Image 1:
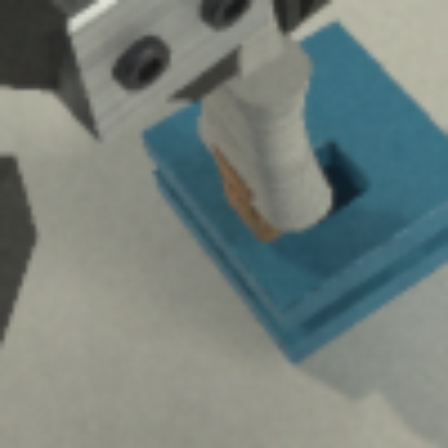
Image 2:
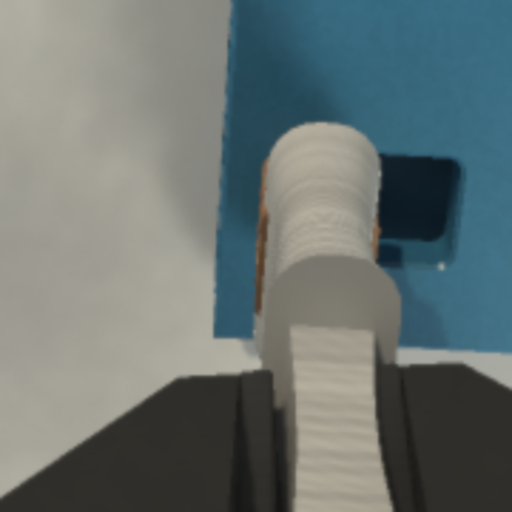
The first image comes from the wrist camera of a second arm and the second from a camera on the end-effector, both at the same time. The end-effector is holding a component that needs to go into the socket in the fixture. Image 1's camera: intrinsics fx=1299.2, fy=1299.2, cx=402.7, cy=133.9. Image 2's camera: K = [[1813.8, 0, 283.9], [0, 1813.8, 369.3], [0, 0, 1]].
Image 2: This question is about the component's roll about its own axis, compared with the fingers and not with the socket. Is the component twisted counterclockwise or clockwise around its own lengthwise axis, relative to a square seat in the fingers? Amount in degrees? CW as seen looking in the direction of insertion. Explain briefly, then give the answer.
Across its tip, its midline runs from [262, 205] to [364, 212]
Square in the fingers, that would run from [262, 211] to [364, 206]
So it's rolled about 8° clockwise
Answer: clockwise, 8 deg

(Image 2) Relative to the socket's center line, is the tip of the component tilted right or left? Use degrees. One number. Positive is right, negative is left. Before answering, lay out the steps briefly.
Tip at [313, 209]
50 mm back along its center line: [328, 483]
If it were straight, that would be at [343, 483]
The difference has a component of 15.0 px left
At about 14.77 px/mm, that's 15.0 / 14.77 = 1.0 mm
Its back end leans asin(1.0 / 50) = 1° that way, so its tip points right
Answer: 1

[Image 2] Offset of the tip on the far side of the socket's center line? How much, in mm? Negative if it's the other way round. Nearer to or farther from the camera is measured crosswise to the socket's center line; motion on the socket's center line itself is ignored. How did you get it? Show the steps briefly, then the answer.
Image 2: tip at [313, 209], socket at [399, 211]
Image 1: tip at [273, 204], socket at [322, 180]
Let g be the gap along the axis, d the offset away from image 2's camera, and s the offset to the right in image 2
s ≈ -7.9 mm
In image 2 it looks -2.0 mm out along the axis: 0.38 g + 0.92 d + 0.06 s = -2.0
In image 1 it looks -2.5 mm out along the axis: 0.55 g - 0.61 d + 0.56 s = -2.5
Solving: g = 1.1 mm, d = -2.1 mm
Answer: -2.1

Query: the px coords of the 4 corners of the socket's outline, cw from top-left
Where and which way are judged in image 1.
[271, 174], [331, 138], [373, 185], [312, 224]

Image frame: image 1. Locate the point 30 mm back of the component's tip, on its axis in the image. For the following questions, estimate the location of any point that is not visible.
[244, 77]

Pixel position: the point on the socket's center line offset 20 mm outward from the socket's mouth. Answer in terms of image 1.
[311, 97]

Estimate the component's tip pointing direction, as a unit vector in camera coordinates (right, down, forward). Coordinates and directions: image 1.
[0.04, 0.57, 0.82]

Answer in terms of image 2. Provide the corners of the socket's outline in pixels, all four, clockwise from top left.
[347, 153], [463, 160], [450, 267], [337, 260]

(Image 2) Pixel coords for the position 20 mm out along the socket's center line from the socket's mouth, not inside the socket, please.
[419, 300]

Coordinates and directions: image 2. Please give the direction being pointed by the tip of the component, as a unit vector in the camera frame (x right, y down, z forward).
[-0.01, -0.45, 0.89]

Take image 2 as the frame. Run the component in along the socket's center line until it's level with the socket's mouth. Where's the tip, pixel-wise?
[312, 204]

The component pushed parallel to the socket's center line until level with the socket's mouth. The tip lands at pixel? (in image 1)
[274, 208]
